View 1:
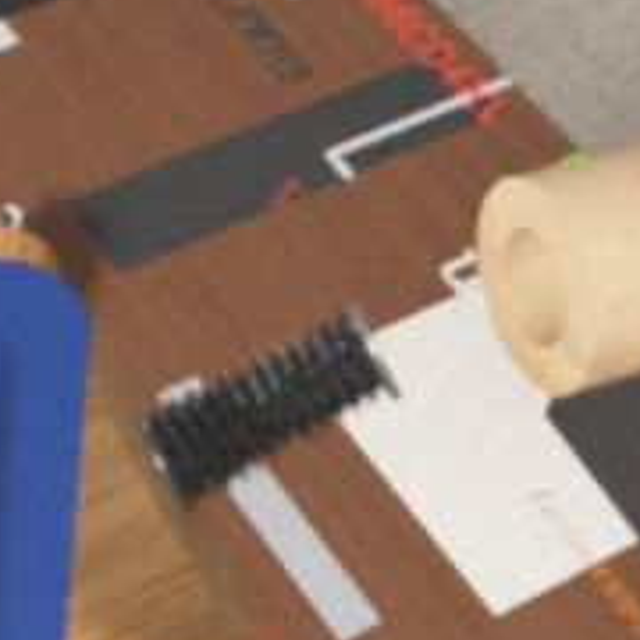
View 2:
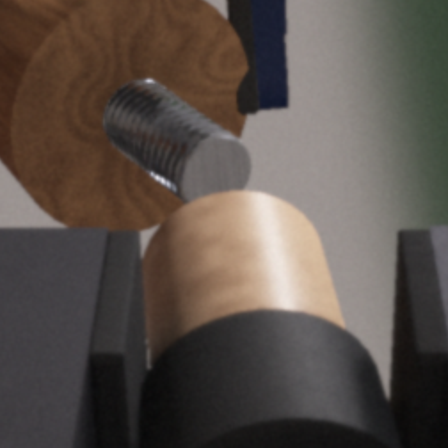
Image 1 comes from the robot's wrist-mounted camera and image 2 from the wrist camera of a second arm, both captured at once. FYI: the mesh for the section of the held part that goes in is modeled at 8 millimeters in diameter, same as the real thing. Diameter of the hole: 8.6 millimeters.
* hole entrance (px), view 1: (533, 288)
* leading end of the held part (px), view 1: (377, 348)
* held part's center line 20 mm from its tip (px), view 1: (118, 487)
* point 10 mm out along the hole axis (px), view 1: (408, 323)
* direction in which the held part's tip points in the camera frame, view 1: [0.88, -0.47, -0.06]
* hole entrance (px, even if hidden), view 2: (232, 268)
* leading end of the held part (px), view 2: (216, 175)
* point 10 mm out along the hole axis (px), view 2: (220, 206)
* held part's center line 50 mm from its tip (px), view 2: (9, 19)
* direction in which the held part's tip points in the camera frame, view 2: [0.51, 0.38, -0.77]
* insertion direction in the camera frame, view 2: [0.12, 0.53, -0.84]
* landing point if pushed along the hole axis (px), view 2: (232, 255)
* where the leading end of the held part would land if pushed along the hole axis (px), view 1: (543, 300)
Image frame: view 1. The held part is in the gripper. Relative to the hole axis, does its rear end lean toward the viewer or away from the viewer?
away
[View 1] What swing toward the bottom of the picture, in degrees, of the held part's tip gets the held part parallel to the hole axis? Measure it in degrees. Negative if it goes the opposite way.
12
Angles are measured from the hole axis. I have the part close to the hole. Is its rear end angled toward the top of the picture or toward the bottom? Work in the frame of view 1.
Bottom
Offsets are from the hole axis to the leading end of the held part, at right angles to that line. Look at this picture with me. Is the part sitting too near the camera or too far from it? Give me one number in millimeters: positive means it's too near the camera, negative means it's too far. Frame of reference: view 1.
+1.0 mm
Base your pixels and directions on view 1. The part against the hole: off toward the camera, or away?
toward the camera
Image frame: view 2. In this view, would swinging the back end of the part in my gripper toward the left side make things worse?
Yes
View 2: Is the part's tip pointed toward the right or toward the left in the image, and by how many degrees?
Toward the right, 25°
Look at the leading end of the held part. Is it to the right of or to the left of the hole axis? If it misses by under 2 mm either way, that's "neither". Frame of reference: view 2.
neither
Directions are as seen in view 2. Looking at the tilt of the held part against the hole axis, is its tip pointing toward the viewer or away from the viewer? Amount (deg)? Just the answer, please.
toward, 2°
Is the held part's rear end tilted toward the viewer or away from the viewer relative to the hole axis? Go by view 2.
away
